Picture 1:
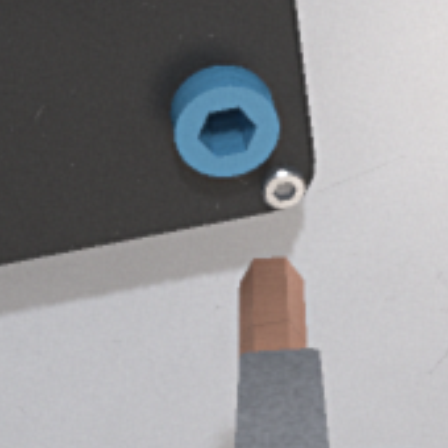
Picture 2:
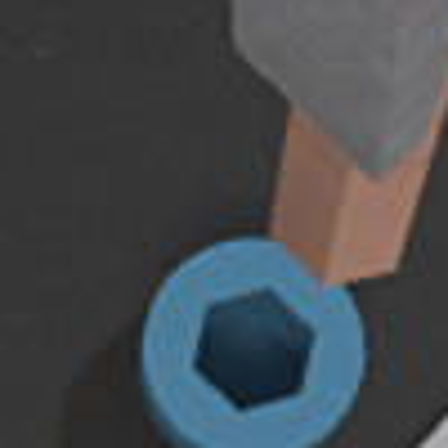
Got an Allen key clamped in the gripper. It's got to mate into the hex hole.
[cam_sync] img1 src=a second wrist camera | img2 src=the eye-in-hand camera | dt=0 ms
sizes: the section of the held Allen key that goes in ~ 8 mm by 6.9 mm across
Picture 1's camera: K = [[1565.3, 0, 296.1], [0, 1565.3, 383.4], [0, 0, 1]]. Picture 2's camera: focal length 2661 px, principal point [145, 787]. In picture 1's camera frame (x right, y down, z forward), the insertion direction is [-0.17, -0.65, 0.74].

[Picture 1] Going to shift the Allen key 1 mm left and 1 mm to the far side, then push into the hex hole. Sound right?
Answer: No. Swing the Allen key's back end 7.4° right and 6.1° to the far side, pivoting on its tip. Twist it 3.5° counterclockwise, as seen from its back end. Then make that move, and push it straight in.
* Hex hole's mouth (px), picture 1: [227, 132]
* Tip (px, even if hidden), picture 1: [271, 279]
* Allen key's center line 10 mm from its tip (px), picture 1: [272, 325]
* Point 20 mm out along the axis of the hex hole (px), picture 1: [248, 212]
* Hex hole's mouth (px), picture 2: [254, 349]
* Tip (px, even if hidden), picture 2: [341, 222]
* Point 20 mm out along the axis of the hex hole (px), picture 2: [287, 289]
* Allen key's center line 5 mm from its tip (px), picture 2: [350, 184]
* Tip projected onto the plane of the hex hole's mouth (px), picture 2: [270, 344]
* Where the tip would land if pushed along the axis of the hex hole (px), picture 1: [230, 125]
